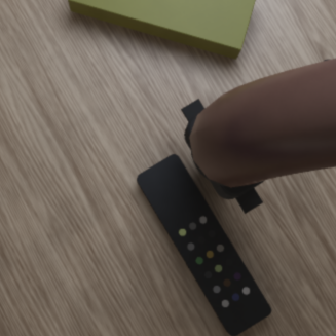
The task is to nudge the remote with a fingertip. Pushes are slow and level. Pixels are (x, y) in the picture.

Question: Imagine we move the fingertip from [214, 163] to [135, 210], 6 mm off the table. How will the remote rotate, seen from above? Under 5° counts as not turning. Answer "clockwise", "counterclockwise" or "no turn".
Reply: counterclockwise
